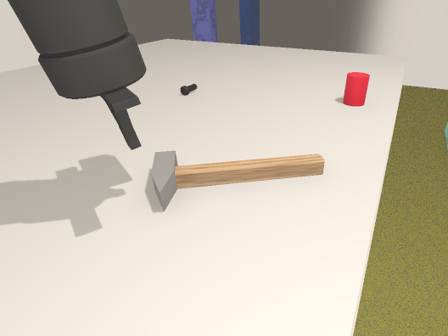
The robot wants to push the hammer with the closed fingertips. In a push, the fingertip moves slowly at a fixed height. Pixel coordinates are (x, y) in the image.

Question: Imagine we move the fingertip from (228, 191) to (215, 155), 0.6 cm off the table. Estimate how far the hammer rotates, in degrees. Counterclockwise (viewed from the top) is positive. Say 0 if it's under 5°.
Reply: 56
